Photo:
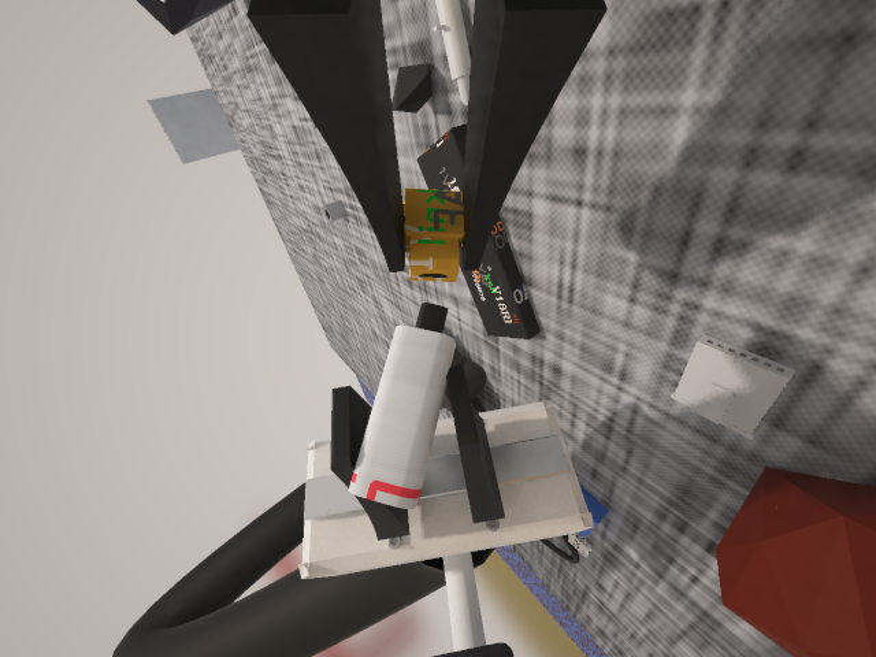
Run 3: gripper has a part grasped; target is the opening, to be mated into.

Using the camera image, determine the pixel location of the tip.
(435, 305)

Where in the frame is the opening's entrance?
(433, 275)

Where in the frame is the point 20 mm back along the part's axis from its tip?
(413, 386)

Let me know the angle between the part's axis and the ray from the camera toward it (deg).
69

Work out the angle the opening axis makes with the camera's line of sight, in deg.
63

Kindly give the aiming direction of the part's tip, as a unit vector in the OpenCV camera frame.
[0.24, -0.93, 0.27]

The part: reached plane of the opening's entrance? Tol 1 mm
No

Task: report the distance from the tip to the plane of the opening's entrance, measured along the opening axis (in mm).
11

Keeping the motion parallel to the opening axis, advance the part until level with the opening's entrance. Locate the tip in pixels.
(434, 261)

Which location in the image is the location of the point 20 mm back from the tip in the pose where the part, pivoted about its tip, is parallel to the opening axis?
(436, 388)

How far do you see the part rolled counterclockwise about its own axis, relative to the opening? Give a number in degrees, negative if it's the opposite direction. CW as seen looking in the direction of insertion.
9

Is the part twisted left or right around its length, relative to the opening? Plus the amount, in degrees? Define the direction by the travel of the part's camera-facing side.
9 deg left

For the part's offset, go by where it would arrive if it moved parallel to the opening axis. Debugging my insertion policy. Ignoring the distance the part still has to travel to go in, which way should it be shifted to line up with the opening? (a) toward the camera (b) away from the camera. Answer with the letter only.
b

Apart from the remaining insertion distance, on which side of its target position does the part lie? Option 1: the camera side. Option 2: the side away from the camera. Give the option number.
1

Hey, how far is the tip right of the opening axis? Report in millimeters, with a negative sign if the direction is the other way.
0

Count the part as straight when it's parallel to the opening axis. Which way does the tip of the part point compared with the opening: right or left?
Right

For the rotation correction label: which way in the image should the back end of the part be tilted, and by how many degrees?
Right, 15°

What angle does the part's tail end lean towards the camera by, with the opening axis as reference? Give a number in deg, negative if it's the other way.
-1
